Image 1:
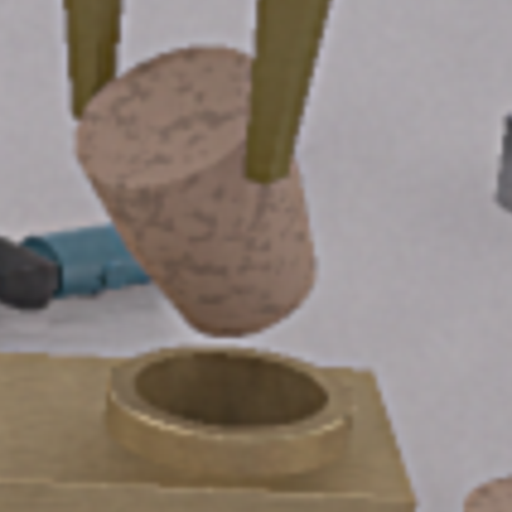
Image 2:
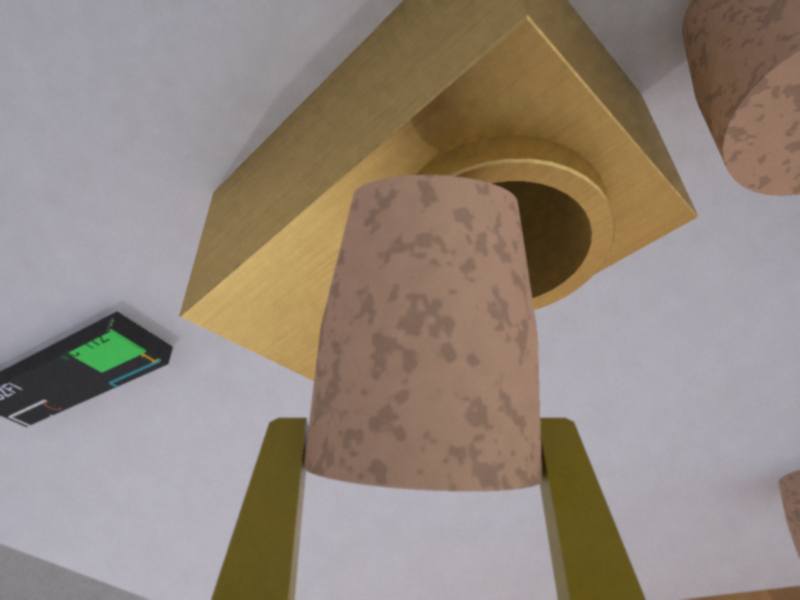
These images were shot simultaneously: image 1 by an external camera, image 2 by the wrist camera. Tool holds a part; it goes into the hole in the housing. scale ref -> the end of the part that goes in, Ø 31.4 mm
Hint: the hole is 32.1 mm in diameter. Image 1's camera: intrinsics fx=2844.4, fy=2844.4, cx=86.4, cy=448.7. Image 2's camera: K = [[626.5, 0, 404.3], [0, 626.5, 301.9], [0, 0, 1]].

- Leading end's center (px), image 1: (248, 285)
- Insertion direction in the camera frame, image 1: [-0.06, 0.92, 0.40]

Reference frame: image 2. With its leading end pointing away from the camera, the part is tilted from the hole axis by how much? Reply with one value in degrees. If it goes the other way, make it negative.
-31
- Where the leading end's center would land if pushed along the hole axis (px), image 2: (431, 163)
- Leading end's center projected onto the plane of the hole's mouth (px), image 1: (243, 337)

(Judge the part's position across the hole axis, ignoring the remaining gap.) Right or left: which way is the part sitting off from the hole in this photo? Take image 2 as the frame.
left

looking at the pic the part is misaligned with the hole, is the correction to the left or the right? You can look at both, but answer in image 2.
to the right
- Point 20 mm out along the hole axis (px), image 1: (241, 274)
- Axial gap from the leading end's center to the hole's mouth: 9.5 mm
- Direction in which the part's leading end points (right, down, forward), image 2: [0.05, -0.99, 0.13]
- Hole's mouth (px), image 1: (230, 389)
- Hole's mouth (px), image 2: (503, 249)

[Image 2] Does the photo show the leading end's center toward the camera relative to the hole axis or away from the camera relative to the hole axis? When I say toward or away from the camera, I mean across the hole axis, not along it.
Toward

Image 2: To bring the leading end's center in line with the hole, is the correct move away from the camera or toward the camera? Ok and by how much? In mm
Away, 21.9 mm

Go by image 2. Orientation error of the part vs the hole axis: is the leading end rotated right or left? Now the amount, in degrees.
Right, 9°
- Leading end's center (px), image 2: (434, 202)
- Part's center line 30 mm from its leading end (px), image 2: (425, 404)
